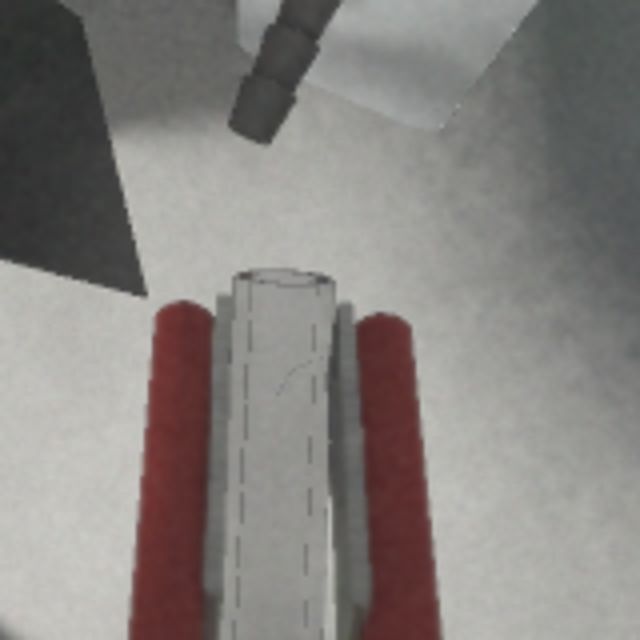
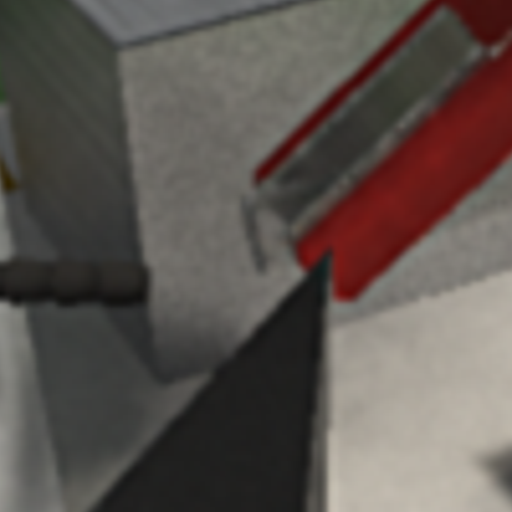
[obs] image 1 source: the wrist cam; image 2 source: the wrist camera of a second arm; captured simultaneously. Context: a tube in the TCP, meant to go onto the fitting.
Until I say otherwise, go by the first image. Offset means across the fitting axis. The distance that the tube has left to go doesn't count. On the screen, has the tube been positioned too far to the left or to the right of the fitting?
It has been positioned too far to the right.

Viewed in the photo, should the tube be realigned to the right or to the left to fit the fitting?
Left

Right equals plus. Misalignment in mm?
8.1 mm

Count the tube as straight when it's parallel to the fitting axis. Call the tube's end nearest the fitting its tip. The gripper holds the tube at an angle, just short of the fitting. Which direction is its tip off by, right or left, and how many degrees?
Left, 21 degrees

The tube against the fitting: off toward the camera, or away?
toward the camera

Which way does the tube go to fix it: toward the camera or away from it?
Away from the camera, 1.4 mm.

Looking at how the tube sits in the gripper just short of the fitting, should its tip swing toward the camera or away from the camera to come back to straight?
Its tip should swing 4° toward the camera.
